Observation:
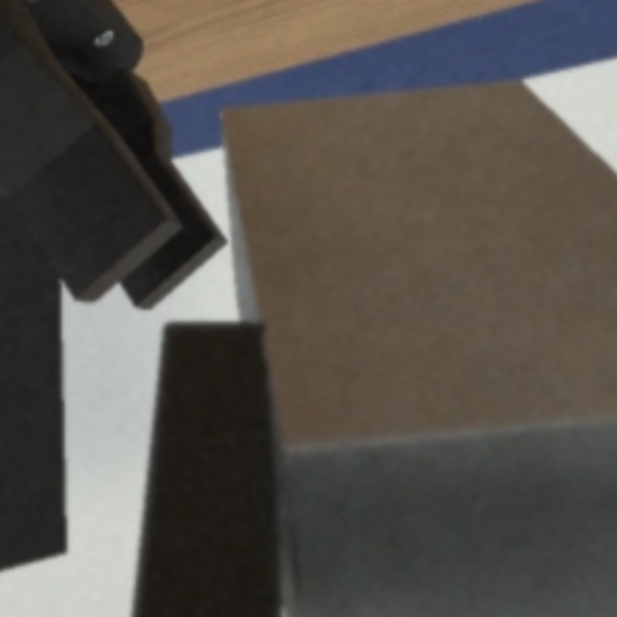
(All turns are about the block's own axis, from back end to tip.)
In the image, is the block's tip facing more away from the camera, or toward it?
Away

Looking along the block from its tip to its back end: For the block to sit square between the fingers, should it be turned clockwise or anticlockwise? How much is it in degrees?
Anticlockwise, 5°

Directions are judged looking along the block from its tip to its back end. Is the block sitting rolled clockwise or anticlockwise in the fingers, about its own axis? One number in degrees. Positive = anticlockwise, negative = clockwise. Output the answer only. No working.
-5
